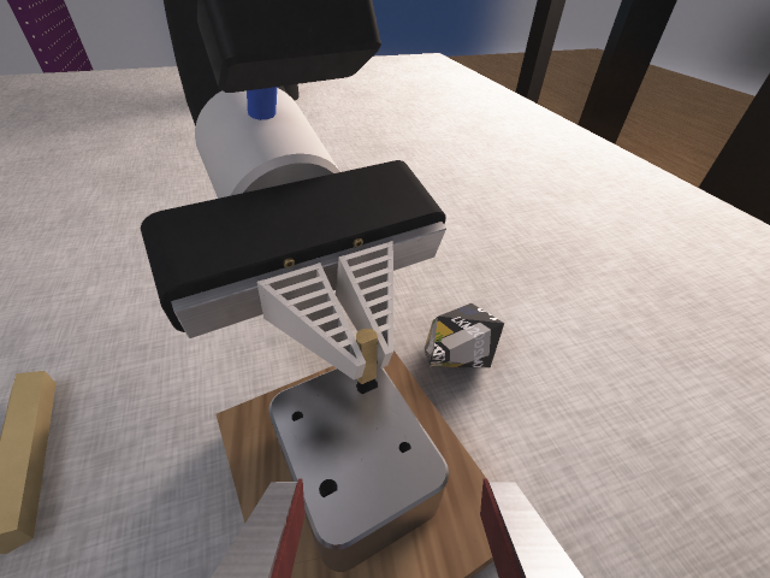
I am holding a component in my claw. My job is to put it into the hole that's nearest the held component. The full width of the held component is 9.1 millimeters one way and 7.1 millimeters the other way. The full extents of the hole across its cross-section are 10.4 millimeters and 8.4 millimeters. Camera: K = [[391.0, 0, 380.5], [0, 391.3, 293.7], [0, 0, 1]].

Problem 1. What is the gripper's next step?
It's lined up and straight, so guide it straight in.
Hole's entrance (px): (367, 385)
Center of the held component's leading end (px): (366, 376)
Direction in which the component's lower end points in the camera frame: [-0.03, 0.73, 0.68]
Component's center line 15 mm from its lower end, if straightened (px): (366, 356)
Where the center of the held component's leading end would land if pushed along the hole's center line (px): (366, 385)
